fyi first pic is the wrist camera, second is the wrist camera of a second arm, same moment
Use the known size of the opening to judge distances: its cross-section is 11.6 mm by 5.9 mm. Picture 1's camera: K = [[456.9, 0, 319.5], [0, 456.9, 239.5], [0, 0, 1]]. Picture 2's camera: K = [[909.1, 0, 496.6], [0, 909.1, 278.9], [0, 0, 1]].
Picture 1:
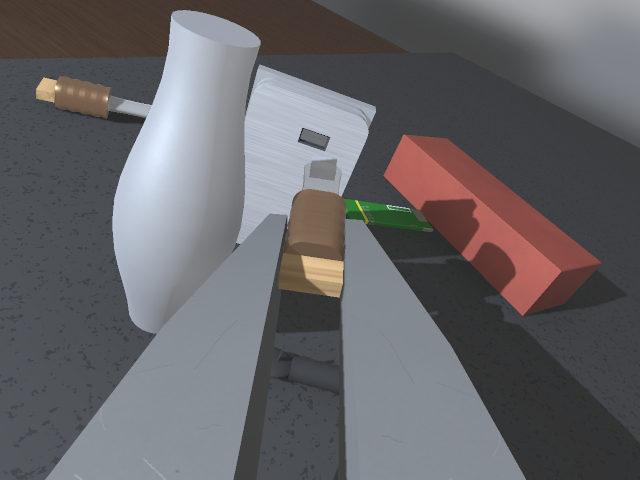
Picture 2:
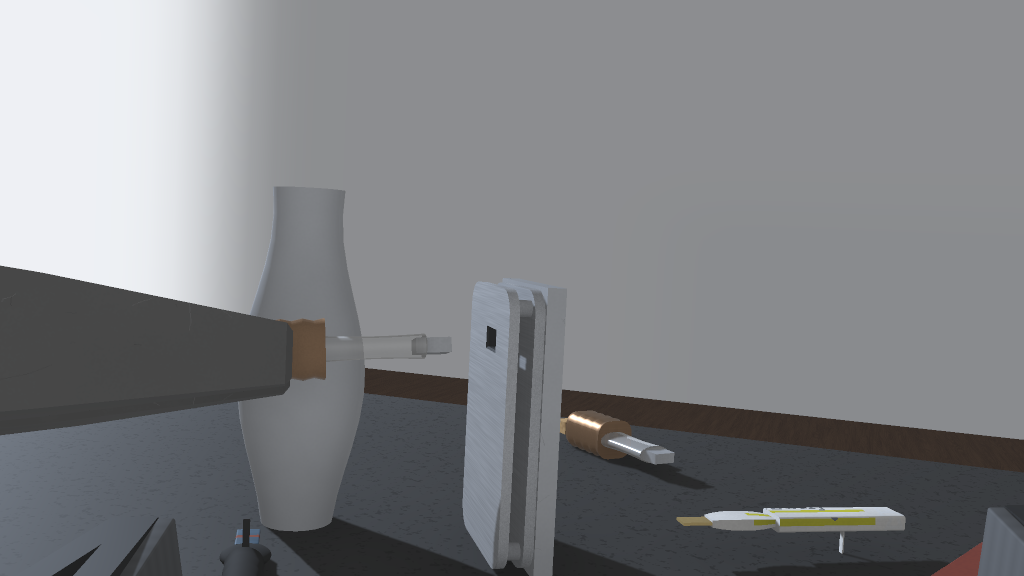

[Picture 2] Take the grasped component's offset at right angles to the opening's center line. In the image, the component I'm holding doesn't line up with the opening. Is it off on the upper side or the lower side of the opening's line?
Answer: lower

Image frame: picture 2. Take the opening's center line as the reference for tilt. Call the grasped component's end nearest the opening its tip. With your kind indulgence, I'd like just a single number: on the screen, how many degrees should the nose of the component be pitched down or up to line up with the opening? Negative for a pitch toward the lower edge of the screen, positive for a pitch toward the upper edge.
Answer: -3°

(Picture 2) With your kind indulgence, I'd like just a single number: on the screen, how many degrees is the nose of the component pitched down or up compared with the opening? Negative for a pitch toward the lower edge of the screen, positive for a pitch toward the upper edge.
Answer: +3°

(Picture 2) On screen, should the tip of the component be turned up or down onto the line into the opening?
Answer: down

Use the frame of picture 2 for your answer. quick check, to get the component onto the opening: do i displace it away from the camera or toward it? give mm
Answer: away from the camera, 5.4 mm

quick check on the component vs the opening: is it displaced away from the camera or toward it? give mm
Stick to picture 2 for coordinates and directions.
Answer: toward the camera, 5.4 mm

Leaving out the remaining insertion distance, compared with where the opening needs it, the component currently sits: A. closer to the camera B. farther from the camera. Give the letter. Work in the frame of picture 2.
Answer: A
